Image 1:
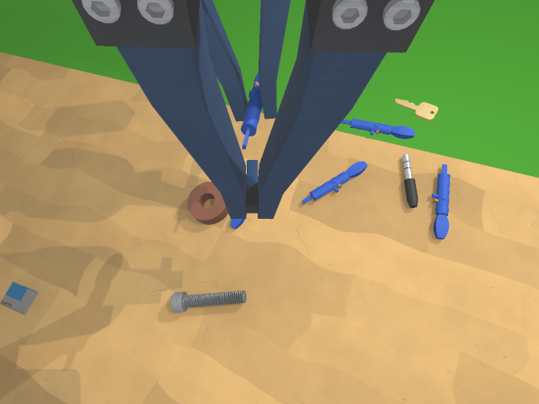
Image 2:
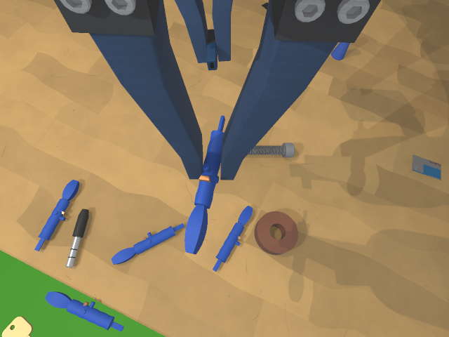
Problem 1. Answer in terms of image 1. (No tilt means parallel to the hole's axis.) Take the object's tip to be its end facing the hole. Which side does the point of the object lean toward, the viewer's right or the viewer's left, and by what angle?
The viewer's left, 11°
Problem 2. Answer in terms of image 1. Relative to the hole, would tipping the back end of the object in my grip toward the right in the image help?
No
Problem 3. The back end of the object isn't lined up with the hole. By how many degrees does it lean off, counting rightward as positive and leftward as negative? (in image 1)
+11°
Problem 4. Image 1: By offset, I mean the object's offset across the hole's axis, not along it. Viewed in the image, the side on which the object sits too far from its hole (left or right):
Left
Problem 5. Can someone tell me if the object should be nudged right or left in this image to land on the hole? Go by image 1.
It should be nudged right.
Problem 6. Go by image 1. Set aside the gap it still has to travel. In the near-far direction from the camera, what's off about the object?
It's too far from the camera.
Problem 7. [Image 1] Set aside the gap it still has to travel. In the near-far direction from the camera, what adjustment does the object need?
Move it nearer the camera.
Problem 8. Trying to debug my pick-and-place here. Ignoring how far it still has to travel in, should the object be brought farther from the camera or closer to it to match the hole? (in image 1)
Closer
